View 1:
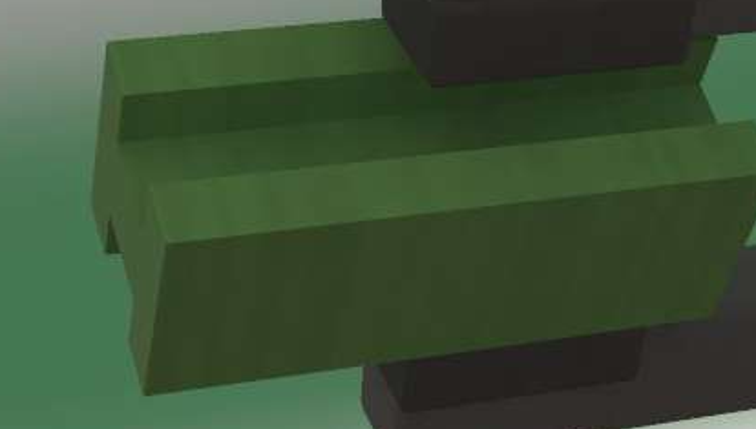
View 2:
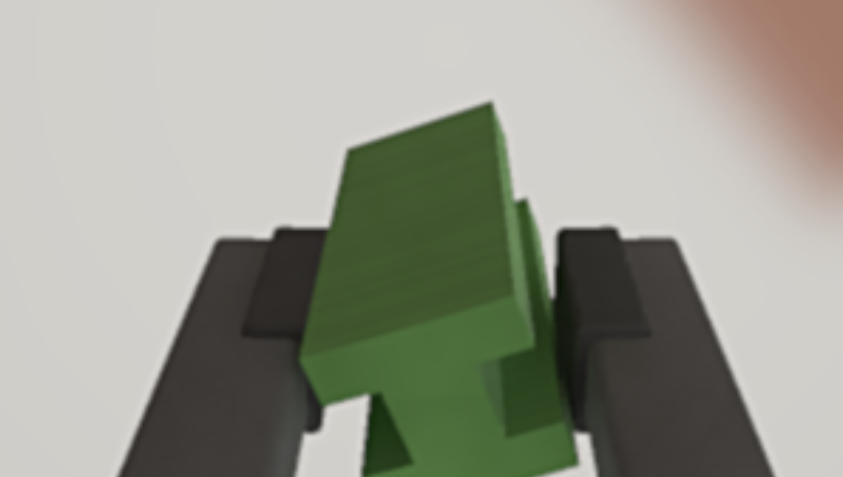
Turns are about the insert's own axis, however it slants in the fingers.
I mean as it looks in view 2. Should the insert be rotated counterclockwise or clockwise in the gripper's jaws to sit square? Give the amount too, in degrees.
20° clockwise
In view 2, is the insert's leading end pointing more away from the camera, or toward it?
Away
